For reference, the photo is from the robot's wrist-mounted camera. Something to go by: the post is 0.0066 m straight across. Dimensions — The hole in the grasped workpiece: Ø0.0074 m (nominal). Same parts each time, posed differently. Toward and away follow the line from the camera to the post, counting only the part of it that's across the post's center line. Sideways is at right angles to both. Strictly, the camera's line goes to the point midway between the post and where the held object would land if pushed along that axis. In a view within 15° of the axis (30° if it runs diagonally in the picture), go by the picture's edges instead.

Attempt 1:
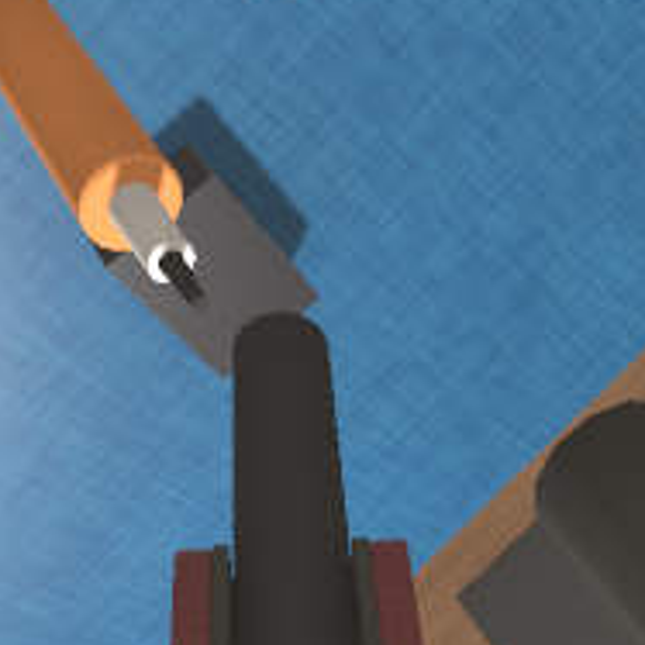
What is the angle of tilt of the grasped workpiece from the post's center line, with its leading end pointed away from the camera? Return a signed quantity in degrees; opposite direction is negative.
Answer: 12
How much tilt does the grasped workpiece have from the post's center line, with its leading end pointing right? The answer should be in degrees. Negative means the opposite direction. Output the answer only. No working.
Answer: 18
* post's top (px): x=199, y=304

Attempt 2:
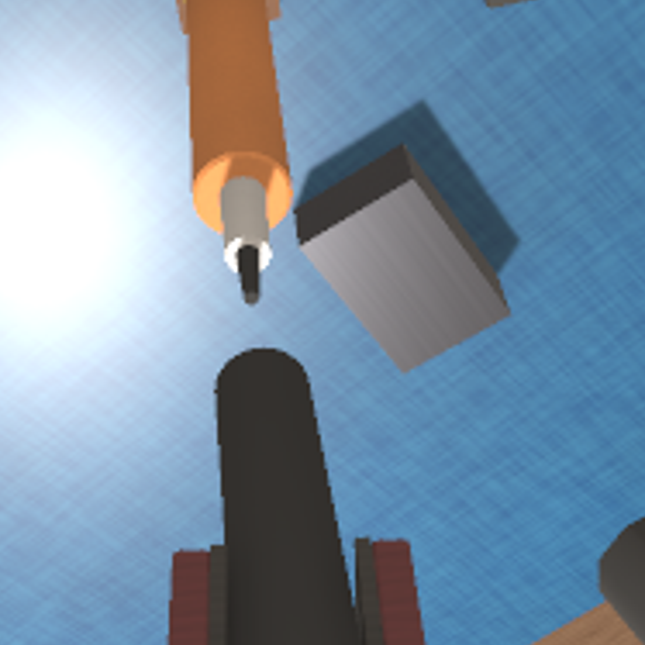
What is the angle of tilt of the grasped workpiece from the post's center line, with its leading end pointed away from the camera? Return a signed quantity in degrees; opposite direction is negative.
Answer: 11
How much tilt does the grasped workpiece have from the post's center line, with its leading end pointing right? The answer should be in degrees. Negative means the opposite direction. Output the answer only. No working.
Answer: -1
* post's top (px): x=251, y=298

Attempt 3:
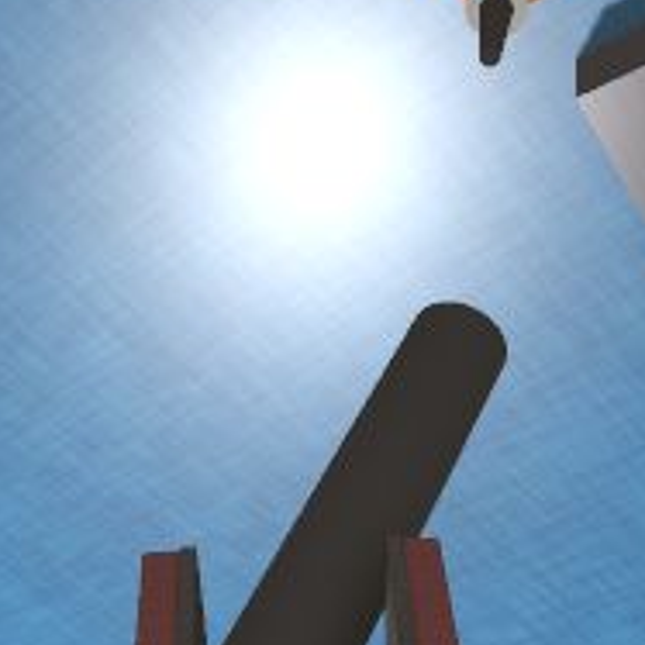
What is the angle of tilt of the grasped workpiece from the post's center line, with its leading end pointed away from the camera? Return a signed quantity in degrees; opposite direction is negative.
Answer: -1
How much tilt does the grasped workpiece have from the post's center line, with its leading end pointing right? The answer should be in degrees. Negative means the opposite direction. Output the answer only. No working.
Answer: 14
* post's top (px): x=489, y=56

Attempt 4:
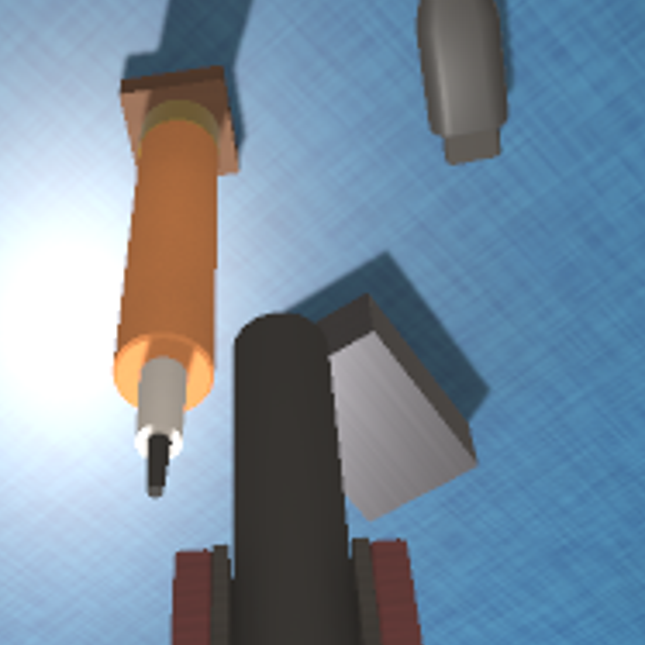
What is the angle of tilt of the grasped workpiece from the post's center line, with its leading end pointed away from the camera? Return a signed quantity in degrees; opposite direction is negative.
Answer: 0
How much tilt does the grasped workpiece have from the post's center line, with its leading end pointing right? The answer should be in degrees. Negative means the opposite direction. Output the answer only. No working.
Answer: 0
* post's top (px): x=155, y=492
